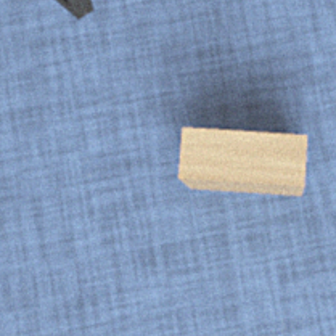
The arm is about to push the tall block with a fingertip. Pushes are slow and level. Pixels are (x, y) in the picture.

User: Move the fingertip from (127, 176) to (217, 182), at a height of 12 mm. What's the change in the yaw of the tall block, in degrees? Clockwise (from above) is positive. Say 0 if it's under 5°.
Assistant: -9
